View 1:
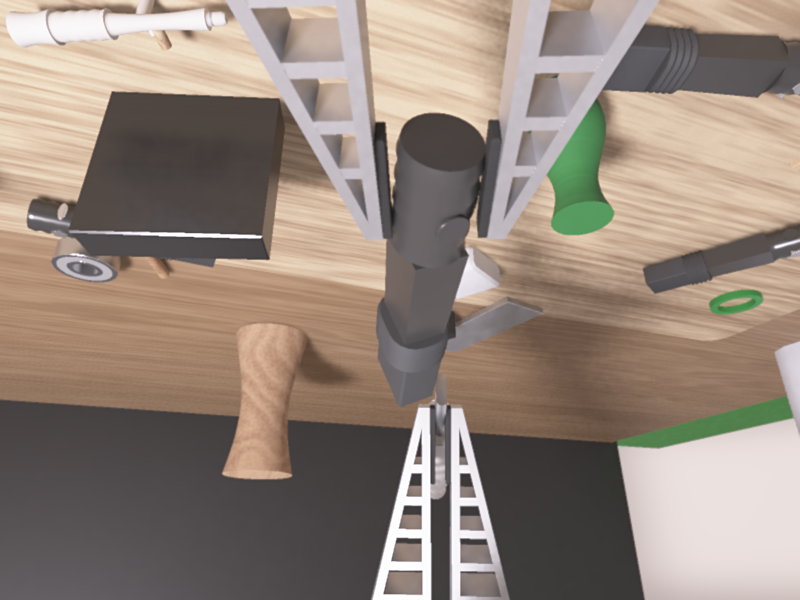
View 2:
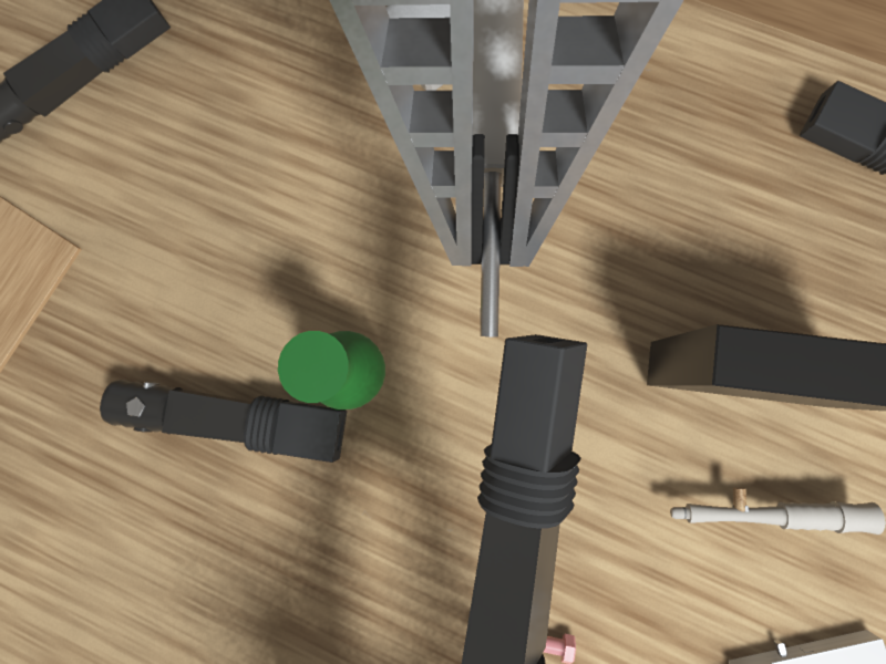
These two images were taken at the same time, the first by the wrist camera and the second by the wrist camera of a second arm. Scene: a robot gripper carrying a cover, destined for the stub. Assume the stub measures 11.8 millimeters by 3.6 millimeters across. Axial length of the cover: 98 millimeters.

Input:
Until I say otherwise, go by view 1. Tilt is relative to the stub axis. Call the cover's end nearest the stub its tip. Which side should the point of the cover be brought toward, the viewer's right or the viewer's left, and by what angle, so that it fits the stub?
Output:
The viewer's right, 6°
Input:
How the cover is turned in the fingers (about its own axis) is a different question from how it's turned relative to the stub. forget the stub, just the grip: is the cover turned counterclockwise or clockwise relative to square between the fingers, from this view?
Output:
counterclockwise
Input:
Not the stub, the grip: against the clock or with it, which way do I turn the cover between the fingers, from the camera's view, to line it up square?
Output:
with
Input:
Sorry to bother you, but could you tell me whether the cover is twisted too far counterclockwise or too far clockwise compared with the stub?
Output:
Counterclockwise
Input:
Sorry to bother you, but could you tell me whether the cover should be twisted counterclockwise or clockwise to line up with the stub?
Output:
Clockwise
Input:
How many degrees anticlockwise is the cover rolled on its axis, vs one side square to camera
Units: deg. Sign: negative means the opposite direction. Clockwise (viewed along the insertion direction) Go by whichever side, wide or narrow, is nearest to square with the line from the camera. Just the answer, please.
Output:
31
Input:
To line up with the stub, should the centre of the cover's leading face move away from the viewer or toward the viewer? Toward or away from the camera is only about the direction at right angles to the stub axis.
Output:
Toward
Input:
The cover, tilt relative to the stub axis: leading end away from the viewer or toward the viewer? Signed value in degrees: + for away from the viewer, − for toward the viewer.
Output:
-3
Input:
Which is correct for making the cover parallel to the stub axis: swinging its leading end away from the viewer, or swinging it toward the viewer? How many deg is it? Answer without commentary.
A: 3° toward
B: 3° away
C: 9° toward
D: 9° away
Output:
B
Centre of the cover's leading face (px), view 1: (404, 376)
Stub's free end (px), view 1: (441, 389)
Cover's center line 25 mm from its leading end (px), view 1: (410, 338)
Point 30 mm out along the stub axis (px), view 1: (444, 348)
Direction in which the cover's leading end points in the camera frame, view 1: [-0.07, 0.58, 0.81]
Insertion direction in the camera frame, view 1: [0.04, 0.54, 0.84]
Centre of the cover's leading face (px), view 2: (548, 340)
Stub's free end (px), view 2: (488, 335)
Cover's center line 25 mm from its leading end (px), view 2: (532, 455)
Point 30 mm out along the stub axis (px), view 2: (486, 481)
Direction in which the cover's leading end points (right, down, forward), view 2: [0.12, -0.99, -0.09]
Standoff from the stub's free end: 1 mm
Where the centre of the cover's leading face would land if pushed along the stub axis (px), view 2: (548, 335)
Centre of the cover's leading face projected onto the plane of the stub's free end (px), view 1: (404, 377)
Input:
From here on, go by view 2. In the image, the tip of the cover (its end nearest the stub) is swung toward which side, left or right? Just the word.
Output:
right
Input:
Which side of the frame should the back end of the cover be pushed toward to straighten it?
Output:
Right
